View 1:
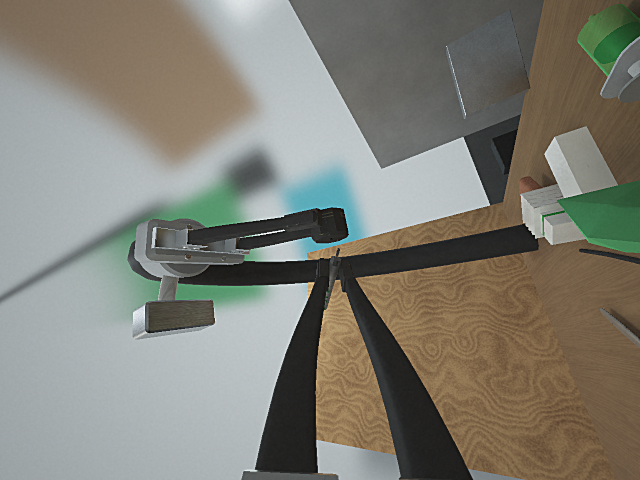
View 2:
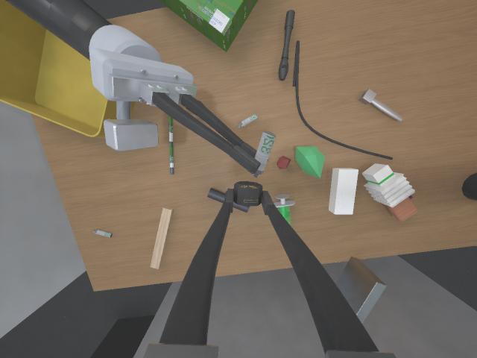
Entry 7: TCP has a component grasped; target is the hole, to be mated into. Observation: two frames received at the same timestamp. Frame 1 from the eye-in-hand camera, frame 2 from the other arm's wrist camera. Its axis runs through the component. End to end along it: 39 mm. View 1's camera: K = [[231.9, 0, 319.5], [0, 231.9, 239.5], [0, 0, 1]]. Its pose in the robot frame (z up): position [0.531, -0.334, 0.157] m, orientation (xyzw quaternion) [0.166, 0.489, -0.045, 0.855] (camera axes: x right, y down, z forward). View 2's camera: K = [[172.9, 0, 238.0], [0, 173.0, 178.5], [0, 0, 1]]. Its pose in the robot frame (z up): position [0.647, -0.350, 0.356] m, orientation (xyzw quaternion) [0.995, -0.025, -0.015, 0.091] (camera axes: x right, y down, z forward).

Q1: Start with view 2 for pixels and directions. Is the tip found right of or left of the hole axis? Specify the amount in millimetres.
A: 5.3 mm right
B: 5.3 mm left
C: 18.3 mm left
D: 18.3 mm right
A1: A
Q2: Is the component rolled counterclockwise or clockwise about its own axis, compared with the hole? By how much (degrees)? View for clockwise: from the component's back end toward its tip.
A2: Hard to tell from this view: probably between 64° clockwise and 17° clockwise. I'd look again from closer, or from another side.
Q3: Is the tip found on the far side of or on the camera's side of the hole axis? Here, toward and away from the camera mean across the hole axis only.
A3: far side
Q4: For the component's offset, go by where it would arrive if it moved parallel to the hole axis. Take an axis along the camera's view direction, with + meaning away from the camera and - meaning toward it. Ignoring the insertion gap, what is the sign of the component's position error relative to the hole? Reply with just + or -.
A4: +
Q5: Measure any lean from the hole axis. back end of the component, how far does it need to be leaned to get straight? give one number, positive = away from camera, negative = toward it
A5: +33°
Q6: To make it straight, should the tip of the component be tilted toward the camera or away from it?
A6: The tip should be tilted 33° toward the camera.
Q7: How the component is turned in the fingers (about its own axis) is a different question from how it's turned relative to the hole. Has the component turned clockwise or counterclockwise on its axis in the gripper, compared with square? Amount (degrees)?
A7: Can't tell exactly from this view: probably between 33° clockwise and 14° counterclockwise. I'd look again from closer, or from another side.
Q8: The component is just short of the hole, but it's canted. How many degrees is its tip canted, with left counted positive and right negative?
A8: +10°
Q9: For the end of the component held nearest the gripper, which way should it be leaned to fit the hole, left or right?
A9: left
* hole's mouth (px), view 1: x=332, y=238
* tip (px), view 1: x=338, y=248
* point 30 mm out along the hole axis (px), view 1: x=341, y=288
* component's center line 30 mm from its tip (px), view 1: x=326, y=293
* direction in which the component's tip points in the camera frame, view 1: [0.25, -0.95, -0.17]
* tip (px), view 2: x=255, y=176
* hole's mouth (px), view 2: x=248, y=183
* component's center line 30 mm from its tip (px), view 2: x=265, y=145
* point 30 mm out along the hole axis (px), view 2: x=251, y=146
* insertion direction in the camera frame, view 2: [-0.07, 0.98, 0.16]
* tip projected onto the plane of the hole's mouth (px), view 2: x=254, y=183
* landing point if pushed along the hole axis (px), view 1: x=337, y=239
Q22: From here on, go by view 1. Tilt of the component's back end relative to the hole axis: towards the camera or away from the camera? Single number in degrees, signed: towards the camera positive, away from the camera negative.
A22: -23
